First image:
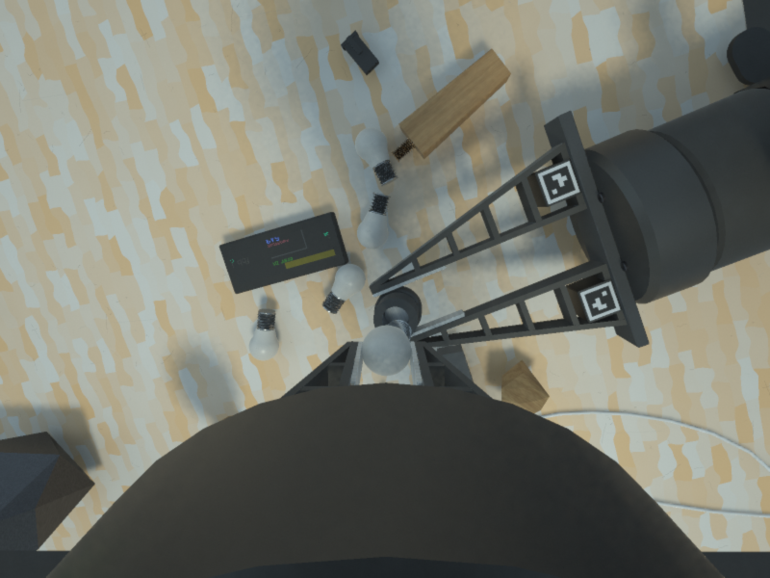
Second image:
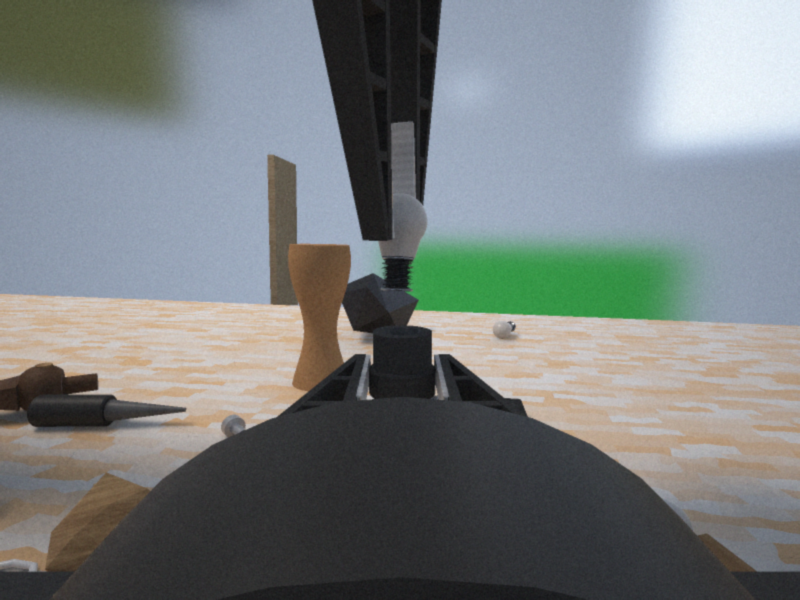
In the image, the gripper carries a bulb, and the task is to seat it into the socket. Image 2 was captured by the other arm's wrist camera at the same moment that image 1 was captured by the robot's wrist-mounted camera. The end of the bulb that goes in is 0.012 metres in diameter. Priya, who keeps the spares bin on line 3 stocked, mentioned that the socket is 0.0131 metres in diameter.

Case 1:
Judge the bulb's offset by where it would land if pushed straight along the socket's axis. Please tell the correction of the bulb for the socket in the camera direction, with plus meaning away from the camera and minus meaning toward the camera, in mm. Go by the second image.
+2.3 mm
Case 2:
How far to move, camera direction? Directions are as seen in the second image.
2.3 mm away from the camera.
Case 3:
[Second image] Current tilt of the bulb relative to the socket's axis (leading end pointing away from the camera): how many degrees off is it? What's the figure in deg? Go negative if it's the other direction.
-7
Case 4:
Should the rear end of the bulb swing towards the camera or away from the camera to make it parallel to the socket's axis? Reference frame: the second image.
Towards
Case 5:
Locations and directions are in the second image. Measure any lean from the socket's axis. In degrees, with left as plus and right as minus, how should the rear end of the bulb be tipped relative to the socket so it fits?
+3°
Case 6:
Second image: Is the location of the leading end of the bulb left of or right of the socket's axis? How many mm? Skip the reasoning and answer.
2.1 mm left
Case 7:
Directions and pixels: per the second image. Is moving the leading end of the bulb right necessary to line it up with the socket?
Yes
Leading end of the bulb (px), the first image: [399, 331]
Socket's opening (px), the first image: [395, 319]
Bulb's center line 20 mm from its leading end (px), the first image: [389, 346]
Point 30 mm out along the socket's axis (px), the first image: [389, 339]
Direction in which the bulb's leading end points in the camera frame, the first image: [0.23, -0.19, 0.95]
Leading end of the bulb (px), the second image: [396, 290]
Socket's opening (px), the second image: [402, 331]
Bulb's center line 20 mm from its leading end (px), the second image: [399, 234]
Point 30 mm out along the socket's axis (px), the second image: [402, 249]
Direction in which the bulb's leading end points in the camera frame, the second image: [-0.05, 1.00, 0.02]
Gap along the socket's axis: 15.3 mm
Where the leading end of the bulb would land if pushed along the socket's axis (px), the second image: [396, 332]
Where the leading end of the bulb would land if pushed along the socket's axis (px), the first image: [401, 322]
